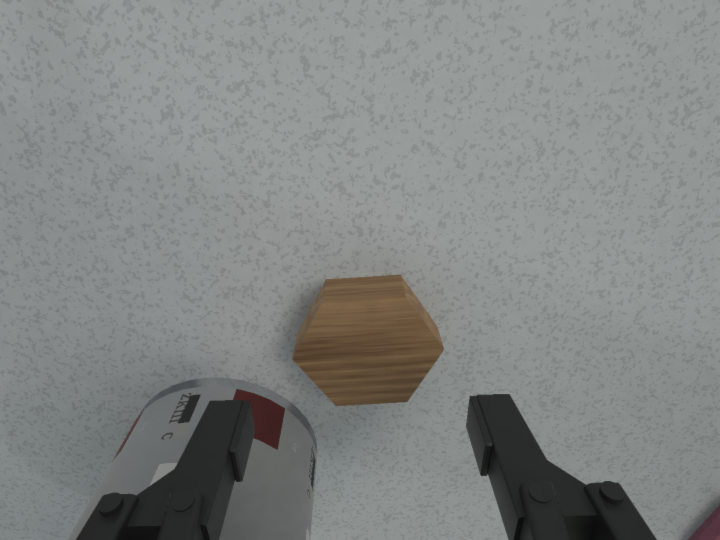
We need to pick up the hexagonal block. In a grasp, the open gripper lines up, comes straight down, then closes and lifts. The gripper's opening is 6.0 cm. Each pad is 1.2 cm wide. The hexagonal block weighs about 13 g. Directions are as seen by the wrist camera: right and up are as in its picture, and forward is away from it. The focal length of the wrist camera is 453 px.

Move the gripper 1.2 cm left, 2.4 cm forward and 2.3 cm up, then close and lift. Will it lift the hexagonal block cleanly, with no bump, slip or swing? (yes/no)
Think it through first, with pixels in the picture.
Open fingertips: (232, 322) and (412, 318)
Their height above the table: 0.6 cm
Way in: a finger hits the hexagonal block at (416, 316).
Answer: no

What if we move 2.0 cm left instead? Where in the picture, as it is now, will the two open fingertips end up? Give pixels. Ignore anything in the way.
(179, 415) and (394, 410)

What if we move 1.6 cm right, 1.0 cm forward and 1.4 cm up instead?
(314, 358) and (512, 354)
